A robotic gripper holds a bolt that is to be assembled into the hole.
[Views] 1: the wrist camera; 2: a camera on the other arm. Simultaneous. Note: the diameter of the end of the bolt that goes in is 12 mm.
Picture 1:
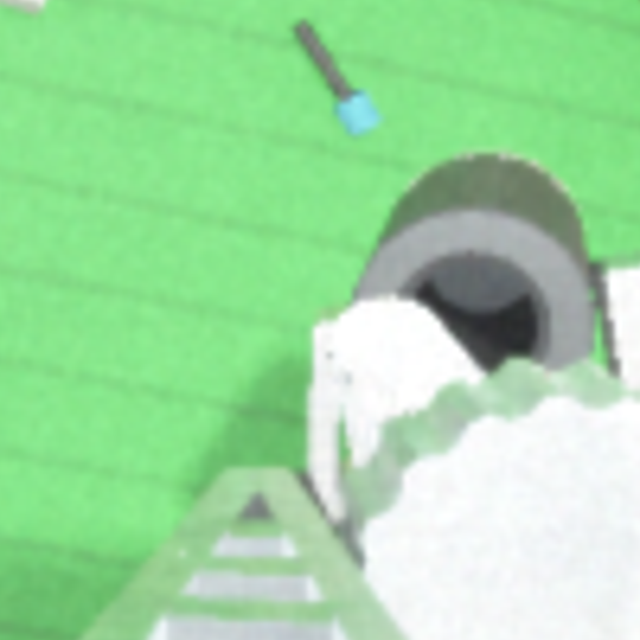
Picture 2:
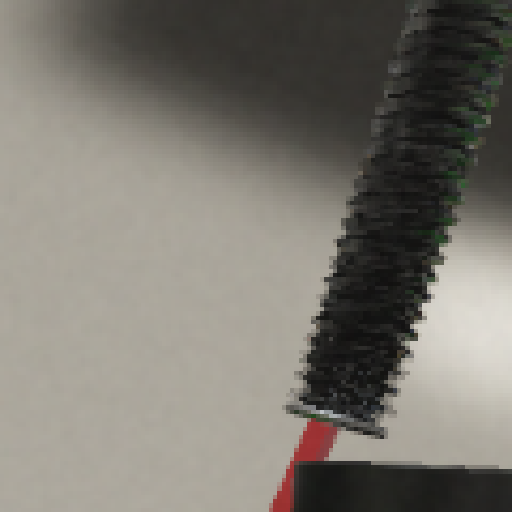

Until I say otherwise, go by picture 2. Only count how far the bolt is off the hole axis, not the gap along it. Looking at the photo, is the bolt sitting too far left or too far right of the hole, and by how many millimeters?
Too far left, 8.3 mm
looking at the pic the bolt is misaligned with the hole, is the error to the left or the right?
to the left
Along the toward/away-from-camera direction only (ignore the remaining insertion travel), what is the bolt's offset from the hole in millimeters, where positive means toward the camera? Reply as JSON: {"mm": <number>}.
{"mm": 1.9}
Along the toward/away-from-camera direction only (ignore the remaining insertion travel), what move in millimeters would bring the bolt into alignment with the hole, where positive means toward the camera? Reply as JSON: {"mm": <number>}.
{"mm": -1.9}
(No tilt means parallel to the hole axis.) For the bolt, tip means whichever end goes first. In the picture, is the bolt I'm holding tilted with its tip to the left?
Yes
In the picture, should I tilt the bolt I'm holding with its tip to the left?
No
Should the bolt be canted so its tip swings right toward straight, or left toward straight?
Right
